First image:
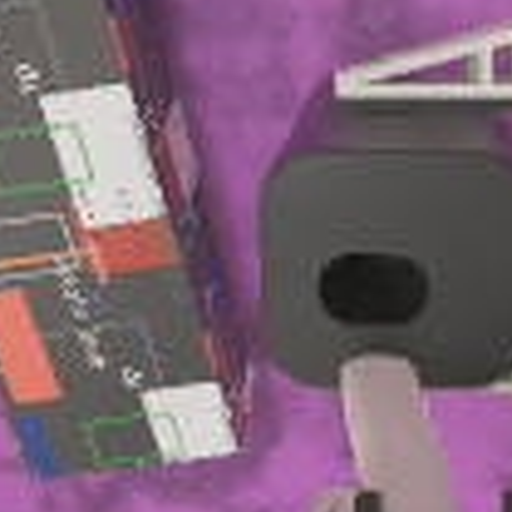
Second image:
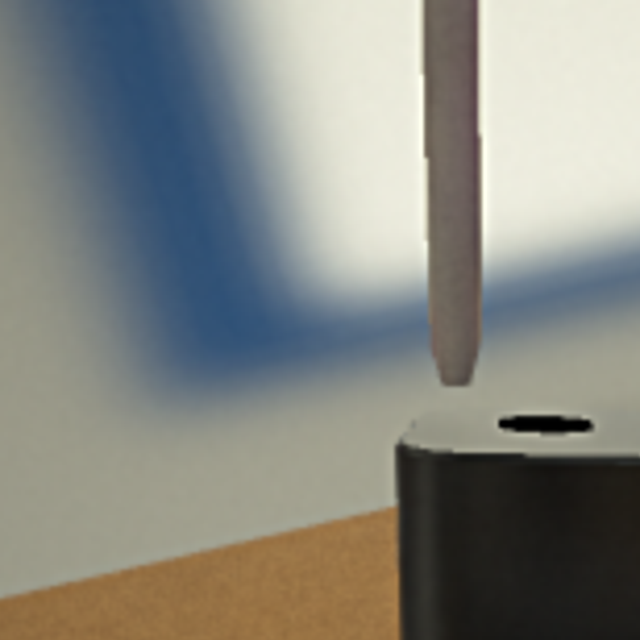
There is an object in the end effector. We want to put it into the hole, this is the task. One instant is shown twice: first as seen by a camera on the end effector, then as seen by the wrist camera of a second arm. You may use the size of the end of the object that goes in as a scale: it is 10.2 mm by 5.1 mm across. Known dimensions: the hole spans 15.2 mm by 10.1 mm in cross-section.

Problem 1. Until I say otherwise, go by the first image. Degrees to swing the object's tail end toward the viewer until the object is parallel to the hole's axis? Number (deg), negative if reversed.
-1
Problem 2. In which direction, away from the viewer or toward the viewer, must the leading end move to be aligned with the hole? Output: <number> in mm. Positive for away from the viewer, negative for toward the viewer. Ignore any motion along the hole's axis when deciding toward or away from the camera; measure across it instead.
-9
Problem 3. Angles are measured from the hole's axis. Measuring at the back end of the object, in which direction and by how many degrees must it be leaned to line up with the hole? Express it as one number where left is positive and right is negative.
+7°
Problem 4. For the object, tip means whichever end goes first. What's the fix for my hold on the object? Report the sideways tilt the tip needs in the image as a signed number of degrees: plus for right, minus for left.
7°
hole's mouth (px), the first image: (373, 290)
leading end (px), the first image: (374, 367)
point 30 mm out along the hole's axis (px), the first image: (367, 362)
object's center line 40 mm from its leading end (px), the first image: (408, 488)
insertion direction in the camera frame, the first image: [-0.03, -0.39, 0.92]
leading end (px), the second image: (456, 380)
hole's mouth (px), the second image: (546, 424)
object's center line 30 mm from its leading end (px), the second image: (452, 56)
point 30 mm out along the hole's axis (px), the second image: (550, 114)
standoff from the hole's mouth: 4 mm
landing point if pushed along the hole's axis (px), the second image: (457, 422)
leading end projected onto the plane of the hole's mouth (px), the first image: (375, 356)
